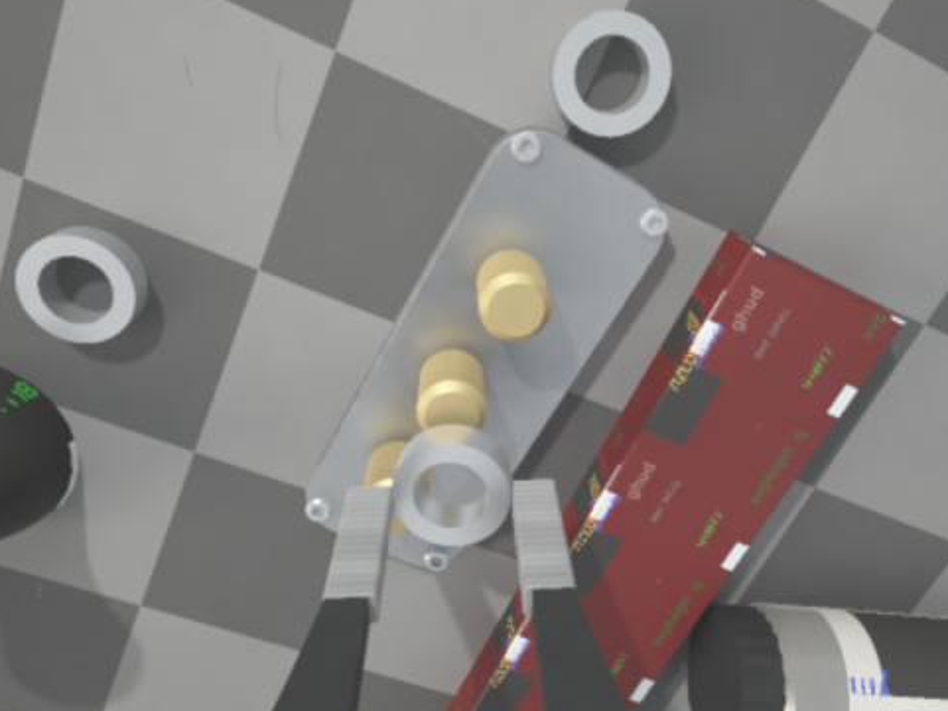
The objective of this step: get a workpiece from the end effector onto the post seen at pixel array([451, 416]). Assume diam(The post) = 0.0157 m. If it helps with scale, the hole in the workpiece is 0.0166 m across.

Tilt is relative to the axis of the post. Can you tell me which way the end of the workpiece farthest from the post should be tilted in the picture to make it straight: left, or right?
Right
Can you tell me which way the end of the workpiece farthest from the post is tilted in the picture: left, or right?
Left
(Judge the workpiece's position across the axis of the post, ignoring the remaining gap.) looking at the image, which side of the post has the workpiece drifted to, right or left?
right
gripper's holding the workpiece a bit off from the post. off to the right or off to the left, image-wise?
to the right
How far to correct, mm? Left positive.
0.9 mm
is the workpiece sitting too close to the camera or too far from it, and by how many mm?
too far from the camera, 13.3 mm
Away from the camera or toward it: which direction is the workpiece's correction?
Toward the camera.
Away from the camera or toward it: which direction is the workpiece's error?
Away from the camera.
